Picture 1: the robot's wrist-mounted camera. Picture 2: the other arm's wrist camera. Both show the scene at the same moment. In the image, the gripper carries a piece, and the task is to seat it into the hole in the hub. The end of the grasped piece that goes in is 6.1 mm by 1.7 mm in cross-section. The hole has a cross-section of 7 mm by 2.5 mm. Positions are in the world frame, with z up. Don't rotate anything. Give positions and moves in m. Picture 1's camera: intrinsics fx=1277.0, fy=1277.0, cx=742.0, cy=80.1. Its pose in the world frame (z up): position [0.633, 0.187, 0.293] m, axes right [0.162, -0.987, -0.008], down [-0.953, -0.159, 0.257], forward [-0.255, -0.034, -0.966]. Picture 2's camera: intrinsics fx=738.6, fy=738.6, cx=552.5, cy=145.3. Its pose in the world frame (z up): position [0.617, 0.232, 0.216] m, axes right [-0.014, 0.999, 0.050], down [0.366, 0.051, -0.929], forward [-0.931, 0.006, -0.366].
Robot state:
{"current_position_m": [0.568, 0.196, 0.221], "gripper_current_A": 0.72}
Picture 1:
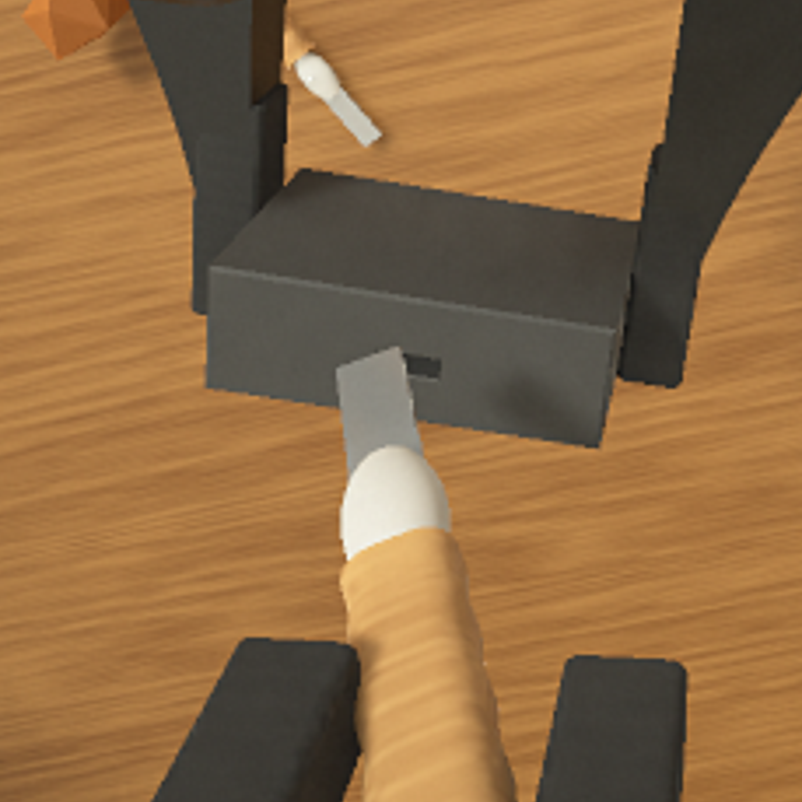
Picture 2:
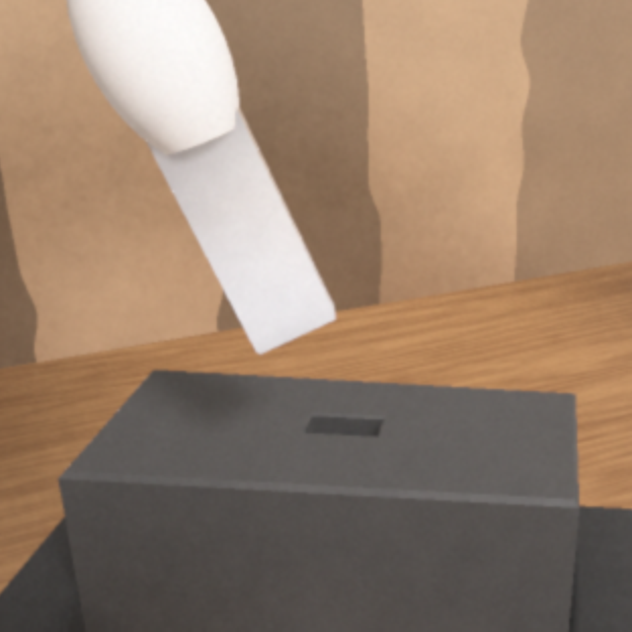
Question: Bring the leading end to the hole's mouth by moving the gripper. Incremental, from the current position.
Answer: [-0.009, 0.000, -0.017]
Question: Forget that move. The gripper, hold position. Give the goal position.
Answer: [0.568, 0.196, 0.221]
